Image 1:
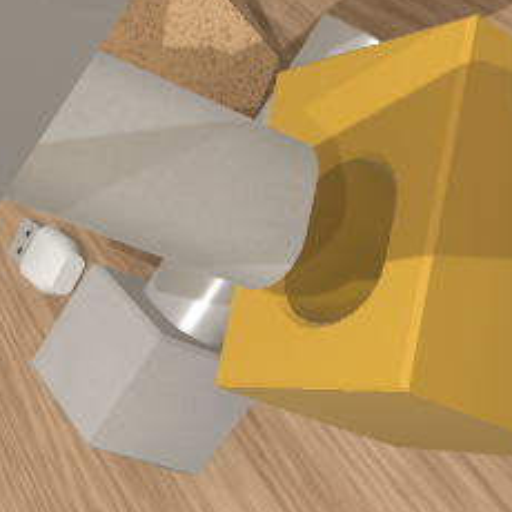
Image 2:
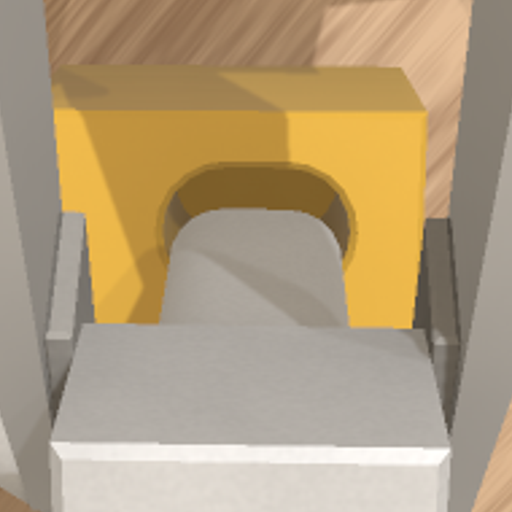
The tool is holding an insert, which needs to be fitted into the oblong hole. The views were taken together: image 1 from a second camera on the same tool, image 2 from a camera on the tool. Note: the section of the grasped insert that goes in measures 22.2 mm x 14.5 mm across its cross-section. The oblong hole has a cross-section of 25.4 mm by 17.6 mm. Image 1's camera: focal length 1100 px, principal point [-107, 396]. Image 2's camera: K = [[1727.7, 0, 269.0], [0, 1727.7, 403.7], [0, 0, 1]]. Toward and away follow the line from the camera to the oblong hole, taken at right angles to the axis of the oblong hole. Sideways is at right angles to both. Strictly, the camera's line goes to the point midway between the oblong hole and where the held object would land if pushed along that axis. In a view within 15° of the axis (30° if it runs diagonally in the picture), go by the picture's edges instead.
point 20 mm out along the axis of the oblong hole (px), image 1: [237, 194]
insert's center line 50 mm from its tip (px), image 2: [252, 418]
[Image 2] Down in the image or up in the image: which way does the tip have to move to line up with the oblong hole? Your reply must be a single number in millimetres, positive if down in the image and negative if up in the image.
-1.3
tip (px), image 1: [275, 216]
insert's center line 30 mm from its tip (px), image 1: [106, 146]
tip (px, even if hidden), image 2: [255, 262]
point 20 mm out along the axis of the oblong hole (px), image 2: [256, 269]
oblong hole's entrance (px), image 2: [256, 233]
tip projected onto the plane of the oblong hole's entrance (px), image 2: [255, 243]
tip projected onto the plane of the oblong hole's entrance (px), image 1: [326, 239]
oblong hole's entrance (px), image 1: [333, 238]
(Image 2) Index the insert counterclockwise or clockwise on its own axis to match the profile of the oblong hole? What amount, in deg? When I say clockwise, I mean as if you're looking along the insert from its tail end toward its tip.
0 degrees
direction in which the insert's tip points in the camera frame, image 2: [0.00, -0.40, 0.92]
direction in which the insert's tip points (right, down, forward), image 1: [0.89, 0.24, 0.39]
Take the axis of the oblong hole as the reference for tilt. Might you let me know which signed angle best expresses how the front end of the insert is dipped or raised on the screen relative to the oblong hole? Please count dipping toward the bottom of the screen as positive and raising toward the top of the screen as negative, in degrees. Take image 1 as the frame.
-2°
